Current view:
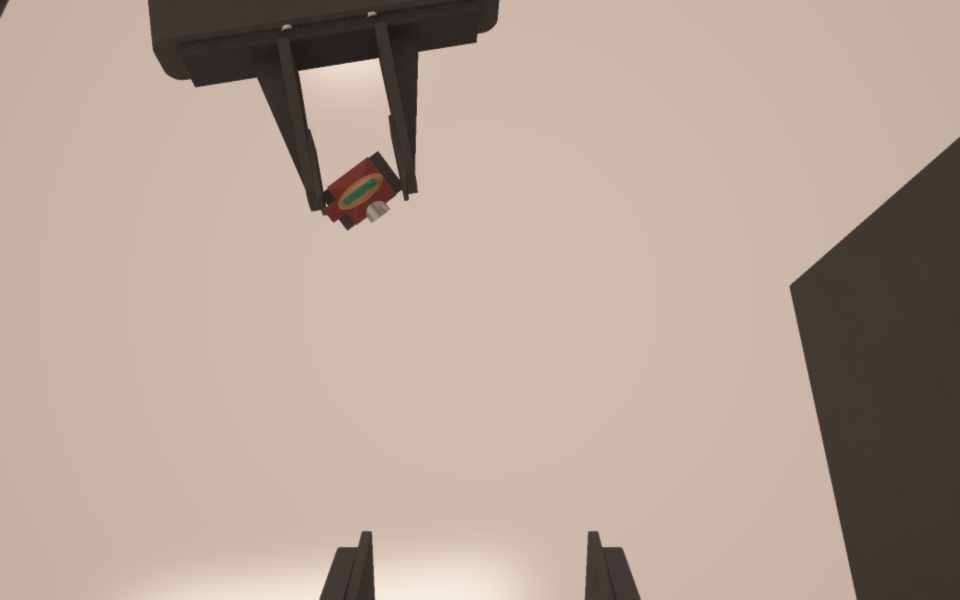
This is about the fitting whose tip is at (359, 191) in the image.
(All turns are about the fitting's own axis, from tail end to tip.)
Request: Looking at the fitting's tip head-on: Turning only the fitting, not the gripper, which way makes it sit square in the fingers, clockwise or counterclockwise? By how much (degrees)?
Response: 26° clockwise
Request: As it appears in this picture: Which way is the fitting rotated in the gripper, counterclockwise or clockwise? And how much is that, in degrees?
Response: 26° counterclockwise
